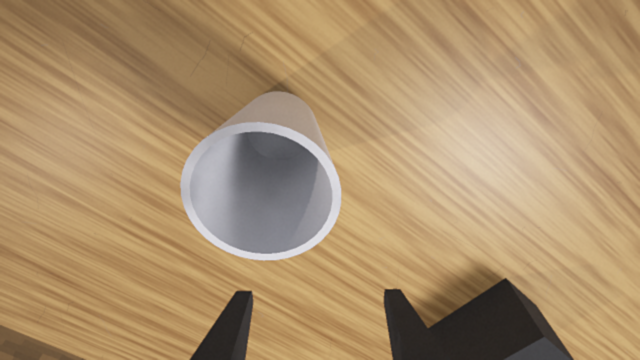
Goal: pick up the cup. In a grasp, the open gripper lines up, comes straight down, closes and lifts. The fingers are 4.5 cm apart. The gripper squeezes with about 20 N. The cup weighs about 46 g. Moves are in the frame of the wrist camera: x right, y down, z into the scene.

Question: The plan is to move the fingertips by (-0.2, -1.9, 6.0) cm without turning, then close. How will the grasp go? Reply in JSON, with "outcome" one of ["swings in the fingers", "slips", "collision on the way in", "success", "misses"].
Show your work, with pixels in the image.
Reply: Open fingertips: (271, 220) and (359, 219)
Their height above the table: 5.2 cm
Way in: a finger hits the cup at (255, 258).
Answer: {"outcome": "collision on the way in"}

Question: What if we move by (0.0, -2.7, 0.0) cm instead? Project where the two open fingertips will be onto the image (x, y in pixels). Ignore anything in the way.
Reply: (252, 215) and (383, 214)

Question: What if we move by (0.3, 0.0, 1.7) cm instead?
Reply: (268, 280) and (383, 279)
